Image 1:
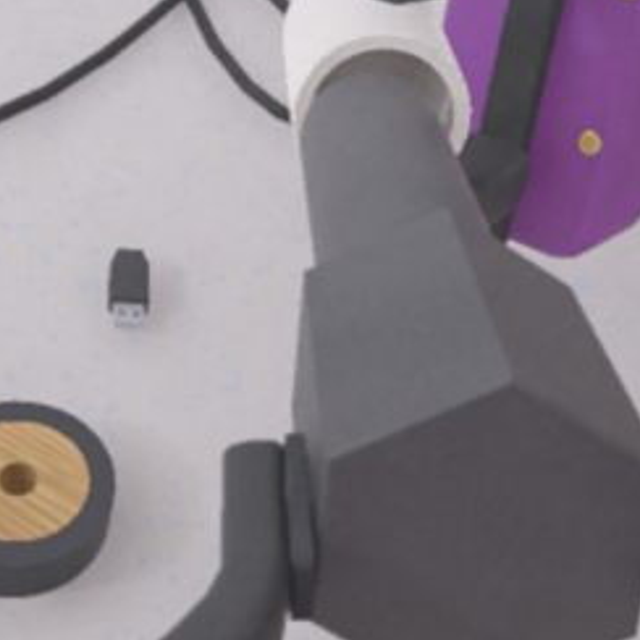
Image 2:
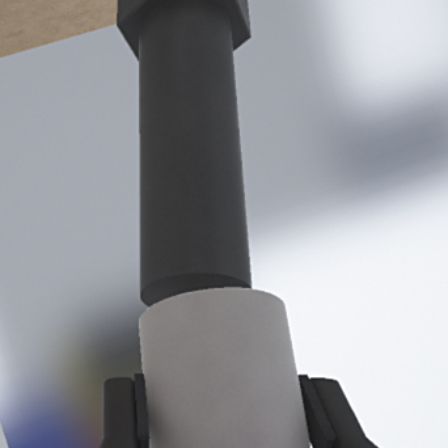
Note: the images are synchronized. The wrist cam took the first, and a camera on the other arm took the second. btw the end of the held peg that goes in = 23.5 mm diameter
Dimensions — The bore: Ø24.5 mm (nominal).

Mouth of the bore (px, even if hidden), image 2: (211, 314)
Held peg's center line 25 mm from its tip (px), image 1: (386, 196)
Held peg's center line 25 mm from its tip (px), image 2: (191, 192)
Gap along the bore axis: 5 mm
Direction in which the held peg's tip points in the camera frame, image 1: [-0.02, -0.35, 0.94]
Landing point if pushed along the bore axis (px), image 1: (368, 129)
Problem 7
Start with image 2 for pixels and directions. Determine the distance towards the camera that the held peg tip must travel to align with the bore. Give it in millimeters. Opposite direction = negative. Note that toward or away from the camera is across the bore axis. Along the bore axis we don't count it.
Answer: +1
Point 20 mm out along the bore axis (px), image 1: (394, 167)
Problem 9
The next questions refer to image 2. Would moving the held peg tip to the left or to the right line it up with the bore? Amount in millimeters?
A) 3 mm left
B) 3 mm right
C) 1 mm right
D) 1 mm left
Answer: B
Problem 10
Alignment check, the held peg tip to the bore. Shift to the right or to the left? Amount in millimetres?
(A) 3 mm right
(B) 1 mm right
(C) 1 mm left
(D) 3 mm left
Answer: A
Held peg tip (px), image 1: (370, 141)
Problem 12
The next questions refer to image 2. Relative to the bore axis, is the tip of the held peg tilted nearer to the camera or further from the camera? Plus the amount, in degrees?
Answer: Nearer, 1.5°
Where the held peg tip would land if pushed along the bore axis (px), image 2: (198, 318)
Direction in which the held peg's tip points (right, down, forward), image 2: [-0.01, 0.90, -0.44]
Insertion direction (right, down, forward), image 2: [0.07, 0.90, -0.42]
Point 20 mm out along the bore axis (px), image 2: (200, 227)
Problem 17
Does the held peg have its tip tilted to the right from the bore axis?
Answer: No
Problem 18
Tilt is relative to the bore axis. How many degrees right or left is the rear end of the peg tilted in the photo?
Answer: 4.0° right.
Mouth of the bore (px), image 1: (381, 117)
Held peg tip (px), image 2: (195, 295)
